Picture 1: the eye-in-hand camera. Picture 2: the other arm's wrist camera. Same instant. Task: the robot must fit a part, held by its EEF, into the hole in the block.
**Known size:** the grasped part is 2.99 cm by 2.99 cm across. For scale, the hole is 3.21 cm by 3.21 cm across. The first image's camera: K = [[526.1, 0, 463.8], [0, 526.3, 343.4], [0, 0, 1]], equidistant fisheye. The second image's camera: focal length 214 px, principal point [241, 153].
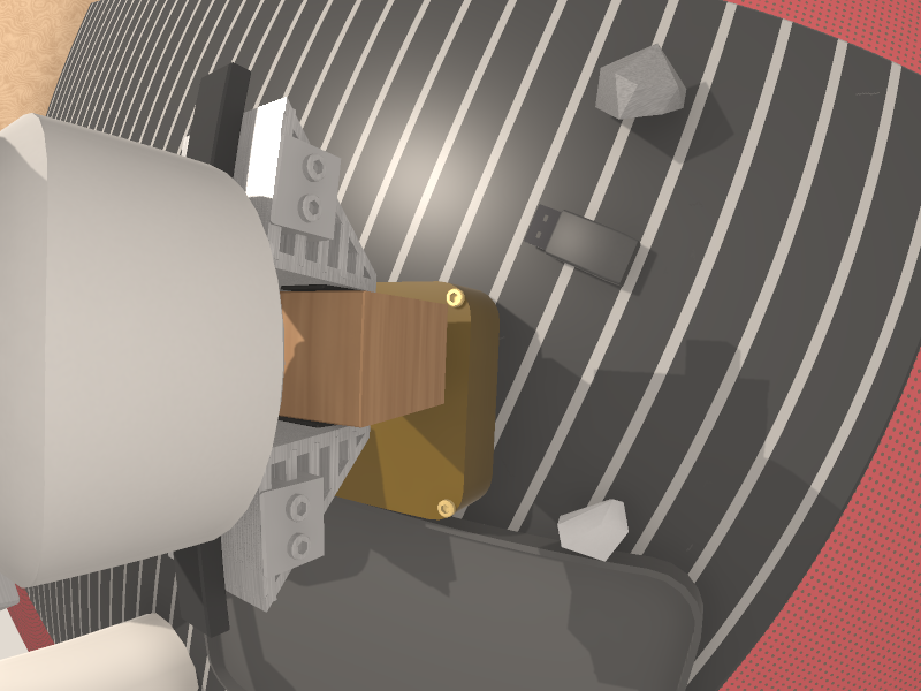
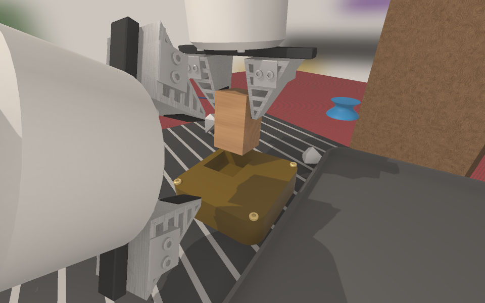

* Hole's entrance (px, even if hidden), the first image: [385, 348]
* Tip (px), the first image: [402, 351]
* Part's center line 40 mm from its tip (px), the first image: [329, 355]
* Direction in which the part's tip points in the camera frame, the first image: [0.34, -0.01, 0.94]
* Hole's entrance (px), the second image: [228, 162]
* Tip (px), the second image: [236, 146]
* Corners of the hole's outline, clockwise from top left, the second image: [203, 165], [224, 150], [252, 159], [232, 177]
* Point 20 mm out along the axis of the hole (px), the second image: [227, 143]
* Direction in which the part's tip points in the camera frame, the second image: [-0.06, 0.90, 0.42]
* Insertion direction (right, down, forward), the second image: [0.01, 0.86, 0.50]
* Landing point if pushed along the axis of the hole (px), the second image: [237, 156]
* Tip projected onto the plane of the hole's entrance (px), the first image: [419, 351]
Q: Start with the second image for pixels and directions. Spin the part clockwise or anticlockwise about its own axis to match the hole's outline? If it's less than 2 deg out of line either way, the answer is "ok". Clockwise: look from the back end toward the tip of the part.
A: ok
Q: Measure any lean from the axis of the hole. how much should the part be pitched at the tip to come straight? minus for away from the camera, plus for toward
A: -5°
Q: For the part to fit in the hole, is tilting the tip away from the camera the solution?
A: Yes
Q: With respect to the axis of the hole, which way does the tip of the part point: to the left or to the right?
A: Left
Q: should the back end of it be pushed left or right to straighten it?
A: left
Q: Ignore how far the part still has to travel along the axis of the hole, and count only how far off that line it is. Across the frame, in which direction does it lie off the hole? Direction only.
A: right
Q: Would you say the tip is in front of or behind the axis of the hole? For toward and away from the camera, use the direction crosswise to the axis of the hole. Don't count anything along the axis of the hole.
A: Behind
